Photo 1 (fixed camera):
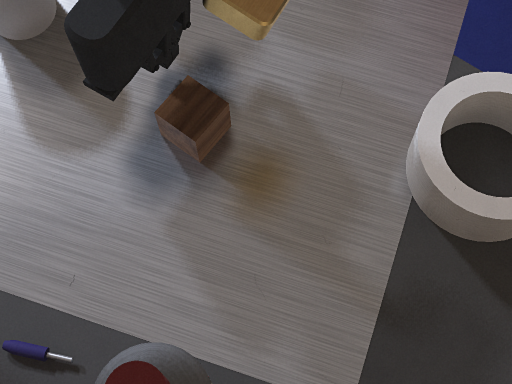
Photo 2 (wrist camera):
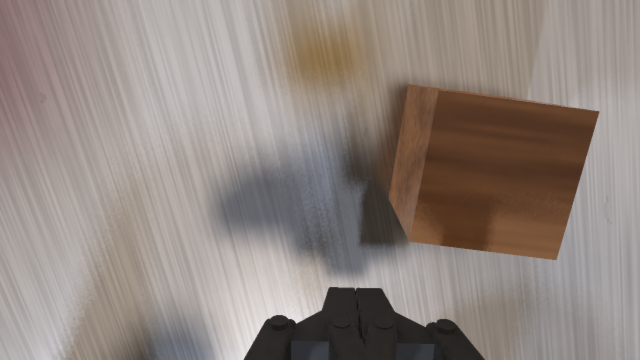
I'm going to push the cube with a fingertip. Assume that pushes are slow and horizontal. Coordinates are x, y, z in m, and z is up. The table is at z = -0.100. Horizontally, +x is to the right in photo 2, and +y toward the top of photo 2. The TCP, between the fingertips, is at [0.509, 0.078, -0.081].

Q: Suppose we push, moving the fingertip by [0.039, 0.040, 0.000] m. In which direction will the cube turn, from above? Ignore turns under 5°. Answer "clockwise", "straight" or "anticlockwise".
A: anticlockwise

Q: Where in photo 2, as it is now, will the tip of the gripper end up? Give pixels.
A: [499, 184]
